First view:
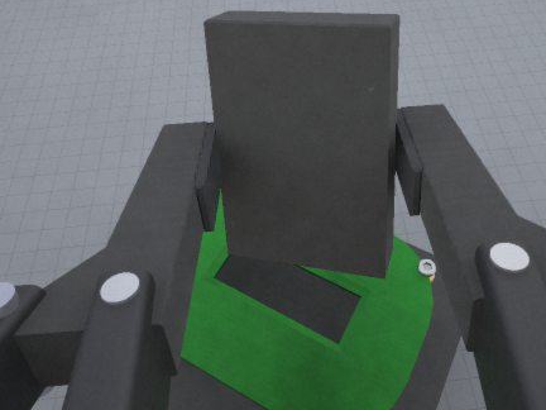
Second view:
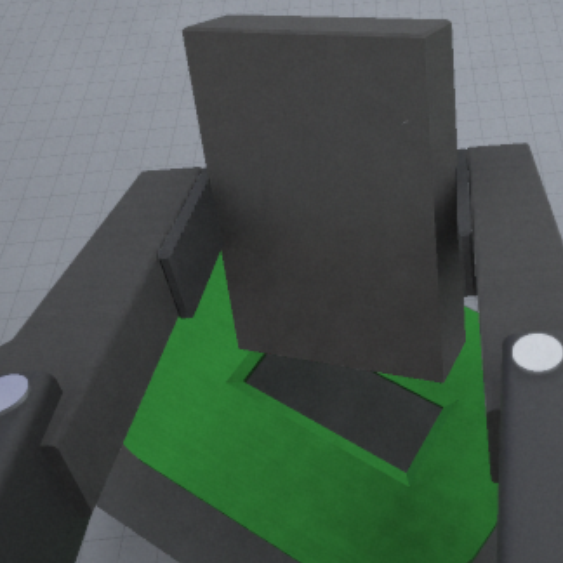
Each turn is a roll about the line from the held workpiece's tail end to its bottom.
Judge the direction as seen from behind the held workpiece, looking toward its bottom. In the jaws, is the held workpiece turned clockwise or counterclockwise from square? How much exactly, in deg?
19 deg clockwise
